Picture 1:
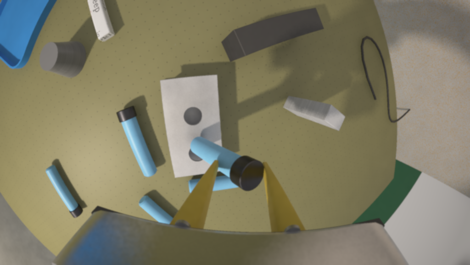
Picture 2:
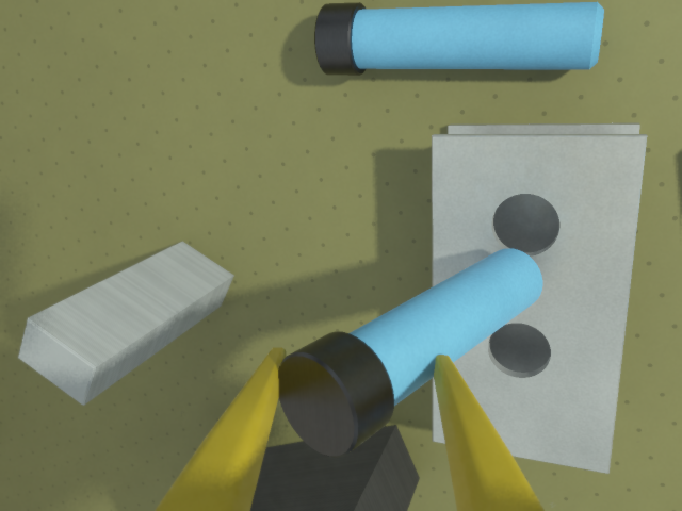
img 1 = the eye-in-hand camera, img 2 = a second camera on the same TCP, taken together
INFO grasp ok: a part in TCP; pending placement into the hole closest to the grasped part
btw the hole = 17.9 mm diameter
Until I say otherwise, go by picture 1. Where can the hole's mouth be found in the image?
(197, 153)
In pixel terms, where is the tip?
(197, 144)
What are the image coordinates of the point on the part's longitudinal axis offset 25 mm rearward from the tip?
(210, 152)
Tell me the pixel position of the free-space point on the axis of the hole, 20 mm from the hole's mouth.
(199, 161)
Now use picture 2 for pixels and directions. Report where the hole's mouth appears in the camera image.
(525, 225)
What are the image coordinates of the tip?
(516, 276)
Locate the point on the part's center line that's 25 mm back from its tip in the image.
(466, 307)
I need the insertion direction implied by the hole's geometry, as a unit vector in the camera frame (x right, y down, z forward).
[0.36, -0.31, 0.88]
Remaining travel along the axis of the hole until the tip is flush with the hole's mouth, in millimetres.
7.8 mm
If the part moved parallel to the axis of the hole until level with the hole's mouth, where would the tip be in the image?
(518, 266)
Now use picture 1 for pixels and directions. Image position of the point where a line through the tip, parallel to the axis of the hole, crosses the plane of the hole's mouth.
(197, 142)
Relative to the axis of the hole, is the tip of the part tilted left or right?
left
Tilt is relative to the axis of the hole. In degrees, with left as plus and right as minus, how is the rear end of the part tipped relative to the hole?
-21.4°
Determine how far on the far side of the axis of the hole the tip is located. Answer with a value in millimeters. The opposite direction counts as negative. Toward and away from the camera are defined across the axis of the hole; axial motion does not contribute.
-12.0
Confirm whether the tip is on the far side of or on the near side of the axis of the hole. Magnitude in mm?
12.0 mm to the near side
